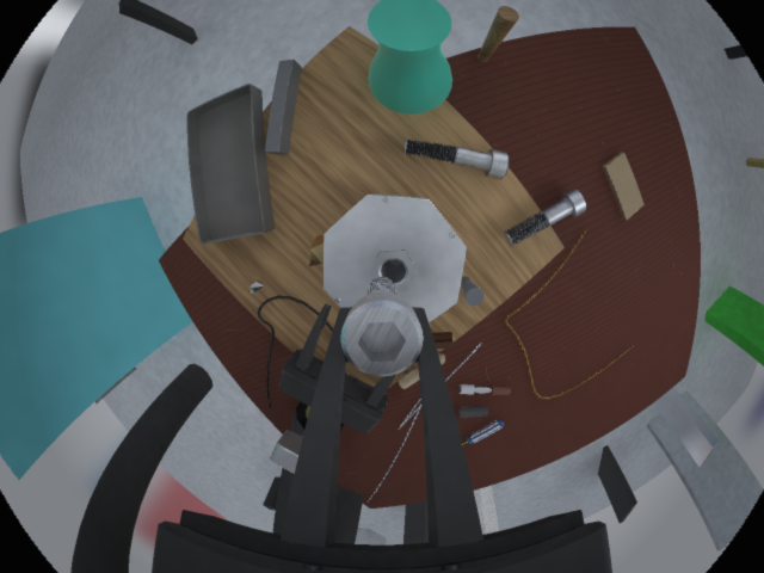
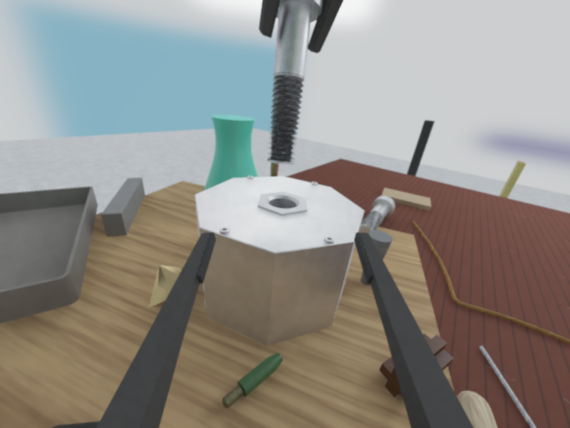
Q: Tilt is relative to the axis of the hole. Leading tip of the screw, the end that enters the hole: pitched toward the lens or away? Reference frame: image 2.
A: Toward the lens

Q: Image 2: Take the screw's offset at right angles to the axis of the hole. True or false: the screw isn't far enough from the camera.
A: True

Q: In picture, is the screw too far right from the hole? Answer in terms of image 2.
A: No
